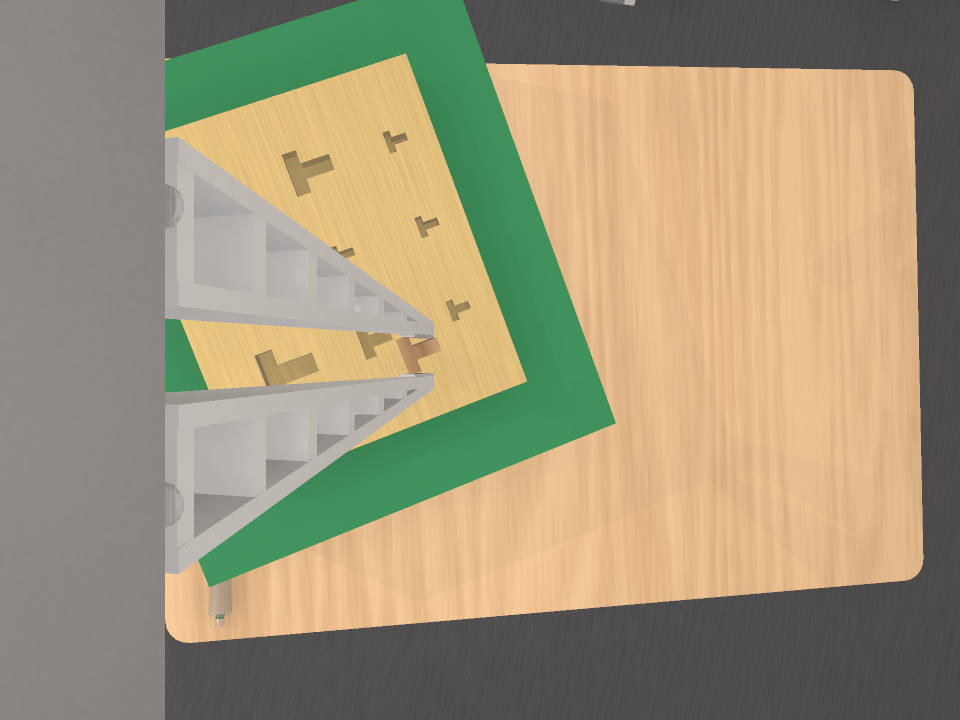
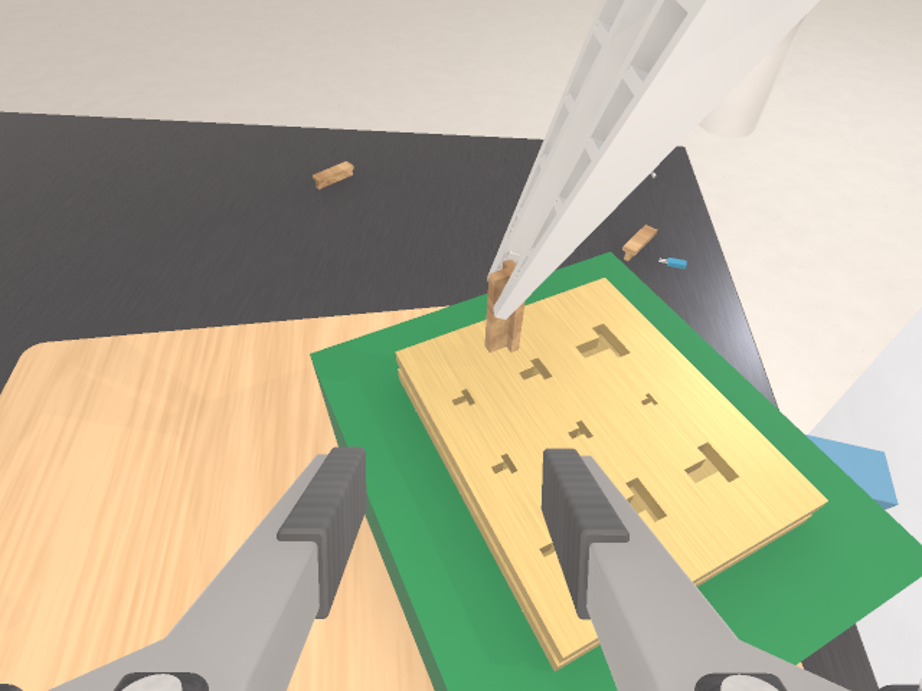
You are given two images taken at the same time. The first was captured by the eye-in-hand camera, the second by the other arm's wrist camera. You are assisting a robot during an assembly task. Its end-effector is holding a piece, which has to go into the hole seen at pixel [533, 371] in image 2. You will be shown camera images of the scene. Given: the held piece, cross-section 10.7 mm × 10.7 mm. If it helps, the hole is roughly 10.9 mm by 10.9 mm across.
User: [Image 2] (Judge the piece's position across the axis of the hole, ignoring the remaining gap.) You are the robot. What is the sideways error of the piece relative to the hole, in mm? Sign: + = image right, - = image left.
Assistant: -14.3 mm
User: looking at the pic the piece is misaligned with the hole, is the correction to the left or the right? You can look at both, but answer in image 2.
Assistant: to the right
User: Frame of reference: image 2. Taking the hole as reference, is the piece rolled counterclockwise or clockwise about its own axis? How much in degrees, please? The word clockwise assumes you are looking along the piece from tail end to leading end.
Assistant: 0°
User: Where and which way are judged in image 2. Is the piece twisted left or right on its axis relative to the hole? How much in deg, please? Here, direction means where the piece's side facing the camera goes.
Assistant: 0°
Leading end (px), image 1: (416, 349)
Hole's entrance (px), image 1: (375, 339)
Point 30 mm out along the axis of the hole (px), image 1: (373, 338)
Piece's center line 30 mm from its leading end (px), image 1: (420, 350)
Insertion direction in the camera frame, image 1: [-0.12, -0.02, 0.99]
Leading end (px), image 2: (499, 344)
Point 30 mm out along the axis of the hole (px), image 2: (542, 318)
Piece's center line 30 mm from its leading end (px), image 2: (504, 286)
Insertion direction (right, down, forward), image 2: [-0.01, 0.66, 0.75]
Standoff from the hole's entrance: 13.2 mm
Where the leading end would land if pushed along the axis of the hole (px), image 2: (497, 366)
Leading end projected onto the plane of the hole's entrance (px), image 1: (415, 349)
